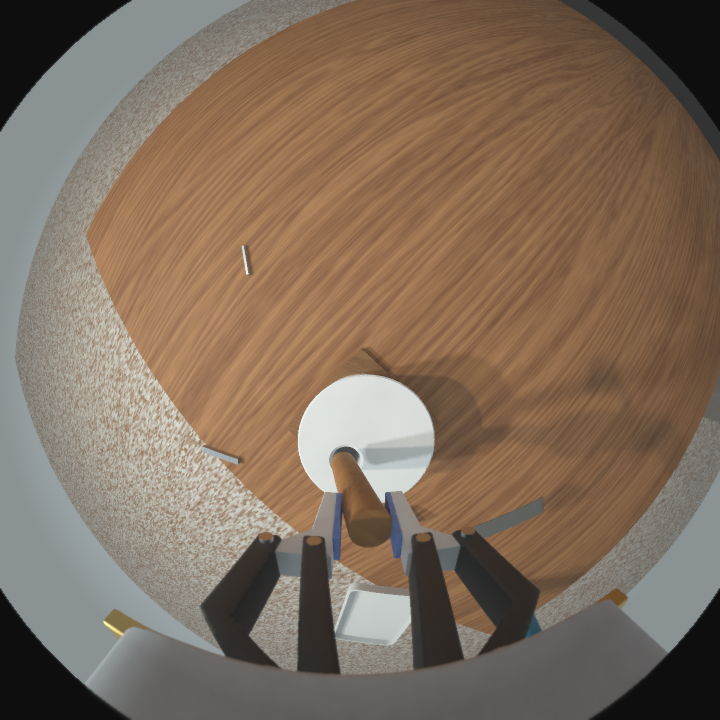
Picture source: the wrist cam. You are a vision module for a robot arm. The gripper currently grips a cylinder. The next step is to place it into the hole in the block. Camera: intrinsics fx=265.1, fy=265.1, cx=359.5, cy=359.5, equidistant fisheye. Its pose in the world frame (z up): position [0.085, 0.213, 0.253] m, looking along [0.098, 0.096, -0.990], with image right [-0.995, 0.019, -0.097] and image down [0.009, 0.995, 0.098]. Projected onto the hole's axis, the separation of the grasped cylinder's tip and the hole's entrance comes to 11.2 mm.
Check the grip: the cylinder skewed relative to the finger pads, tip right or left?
left

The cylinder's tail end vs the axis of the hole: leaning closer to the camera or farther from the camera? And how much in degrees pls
closer, 4.6°

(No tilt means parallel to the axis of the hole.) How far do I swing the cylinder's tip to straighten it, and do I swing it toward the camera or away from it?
4.6°, toward the camera

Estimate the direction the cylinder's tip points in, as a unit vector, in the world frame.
[0.27, 0.20, -0.94]

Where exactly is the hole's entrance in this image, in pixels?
(346, 460)

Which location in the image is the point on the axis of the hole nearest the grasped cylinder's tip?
(345, 466)

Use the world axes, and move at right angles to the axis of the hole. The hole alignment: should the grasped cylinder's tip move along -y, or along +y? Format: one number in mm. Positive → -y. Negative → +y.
-2.0

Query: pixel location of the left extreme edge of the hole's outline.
(331, 459)

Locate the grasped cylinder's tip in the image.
(343, 463)

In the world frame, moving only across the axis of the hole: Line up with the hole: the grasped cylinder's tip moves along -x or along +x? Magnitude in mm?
-x, 1.8 mm

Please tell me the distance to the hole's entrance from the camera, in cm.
19.6 cm

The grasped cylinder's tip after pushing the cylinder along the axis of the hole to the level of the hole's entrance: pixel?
(343, 458)

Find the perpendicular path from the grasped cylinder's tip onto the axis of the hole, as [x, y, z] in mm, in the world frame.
[-1.8, 2.0, 0.0]

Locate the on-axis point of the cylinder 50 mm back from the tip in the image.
(354, 489)

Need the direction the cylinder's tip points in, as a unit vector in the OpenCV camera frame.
[-0.17, 0.11, 0.98]

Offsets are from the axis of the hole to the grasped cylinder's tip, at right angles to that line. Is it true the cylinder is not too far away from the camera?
Yes

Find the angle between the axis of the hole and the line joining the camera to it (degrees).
19.5°

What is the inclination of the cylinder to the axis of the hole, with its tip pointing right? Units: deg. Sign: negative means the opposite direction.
-7.6

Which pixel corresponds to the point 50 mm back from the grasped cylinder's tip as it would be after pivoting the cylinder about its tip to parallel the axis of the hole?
(340, 496)
